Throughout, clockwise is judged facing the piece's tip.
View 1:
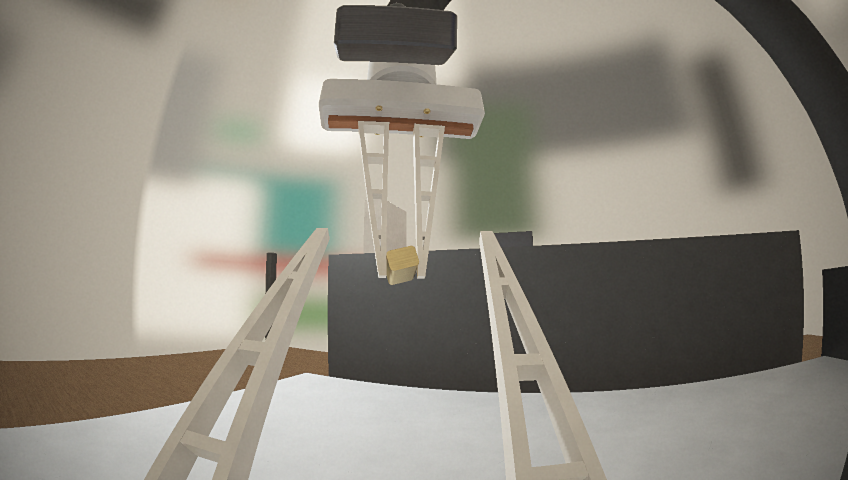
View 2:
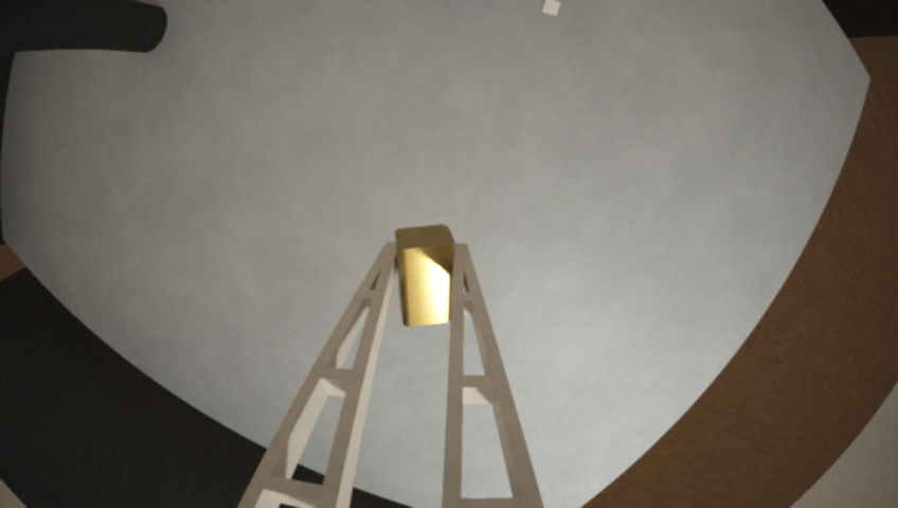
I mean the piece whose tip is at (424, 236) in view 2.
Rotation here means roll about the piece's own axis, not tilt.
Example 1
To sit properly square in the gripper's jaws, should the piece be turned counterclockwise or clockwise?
clockwise
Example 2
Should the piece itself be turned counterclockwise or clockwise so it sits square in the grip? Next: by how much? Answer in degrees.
15 degrees clockwise
